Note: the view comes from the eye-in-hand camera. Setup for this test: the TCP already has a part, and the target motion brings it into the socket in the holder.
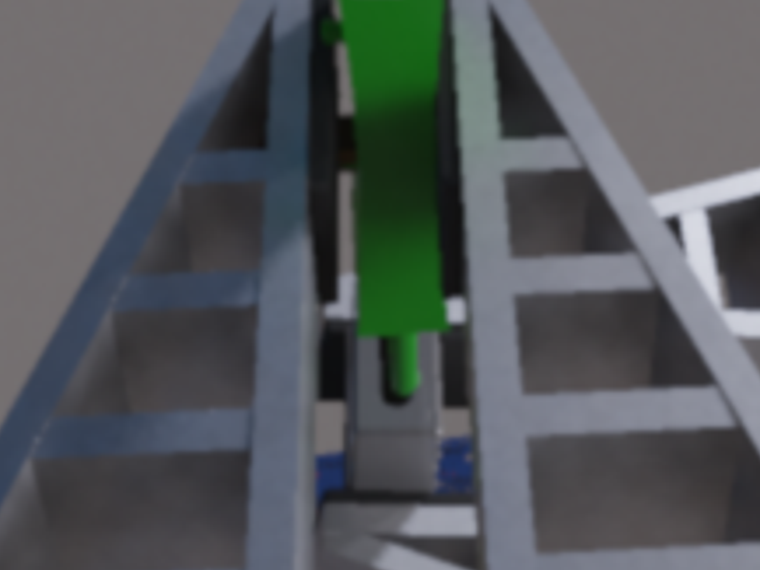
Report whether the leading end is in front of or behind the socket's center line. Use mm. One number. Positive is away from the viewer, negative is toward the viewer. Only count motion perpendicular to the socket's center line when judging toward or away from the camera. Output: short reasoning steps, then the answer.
Leading end at (401, 346), socket at (395, 351)
Gap along the axis ≈ 5.7 mm
Pushed straight in, it lands at (398, 385)
Its miss has a component of 33.6 px toward the viewer
Scale that way ≈ 11.81 px/mm
Offset = 33.6 / 11.81 = 2.8 mm
So: -2.8

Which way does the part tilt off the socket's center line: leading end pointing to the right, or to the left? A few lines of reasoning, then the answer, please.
Leading end at (401, 346)
30 mm back along its center line: (390, 67)
If it were straight, that would be at (425, 91)
The difference has a component of 37.1 px to the left
At about 15.97 px/mm, that's 37.1 / 15.97 = 2.3 mm
Its rear end leans asin(2.3 / 30) = 4° that way, so its leading end points to the right
So: Right

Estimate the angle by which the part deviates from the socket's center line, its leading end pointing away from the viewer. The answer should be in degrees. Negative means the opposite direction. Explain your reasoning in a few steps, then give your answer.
If it were straight, the part would be seen about 31° from end-on
It's seen about 34° from end-on
Its rear end leans 34 - 31 = 3° away from the viewer, so its leading end points toward the viewer
So: -3
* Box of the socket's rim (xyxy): [378, 299, 413, 406]
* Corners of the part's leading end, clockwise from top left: (386, 301), (410, 299), (417, 392), (393, 394)
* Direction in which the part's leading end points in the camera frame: [0.00, 0.77, 0.64]
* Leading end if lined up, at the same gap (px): (399, 311)
